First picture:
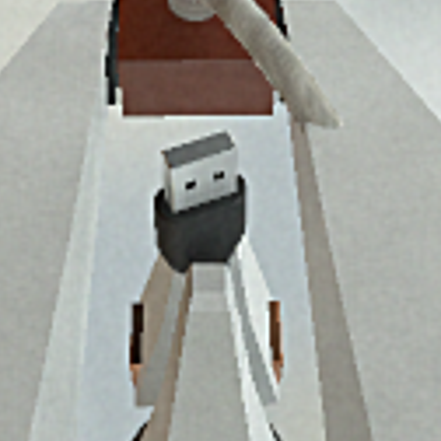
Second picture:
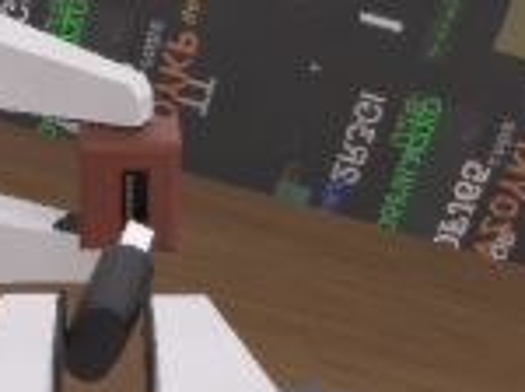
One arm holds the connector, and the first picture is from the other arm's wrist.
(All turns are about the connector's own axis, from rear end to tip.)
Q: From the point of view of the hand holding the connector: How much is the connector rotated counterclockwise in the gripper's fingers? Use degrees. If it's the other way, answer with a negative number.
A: -21.0
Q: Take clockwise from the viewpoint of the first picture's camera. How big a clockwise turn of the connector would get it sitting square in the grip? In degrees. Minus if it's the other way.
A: +21.0
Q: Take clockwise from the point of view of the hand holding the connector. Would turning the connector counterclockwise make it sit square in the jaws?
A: yes
